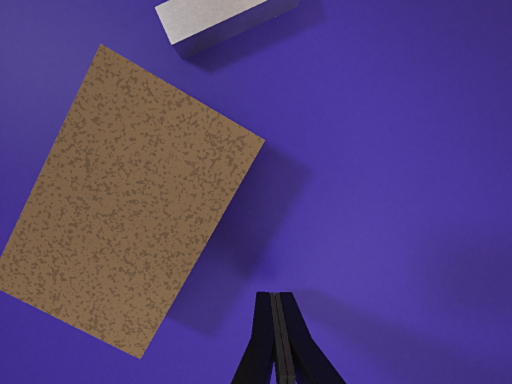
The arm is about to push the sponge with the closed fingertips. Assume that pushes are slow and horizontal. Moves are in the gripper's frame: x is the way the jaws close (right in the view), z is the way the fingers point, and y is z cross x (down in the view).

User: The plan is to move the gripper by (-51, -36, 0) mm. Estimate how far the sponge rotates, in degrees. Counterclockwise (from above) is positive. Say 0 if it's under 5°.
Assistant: 0
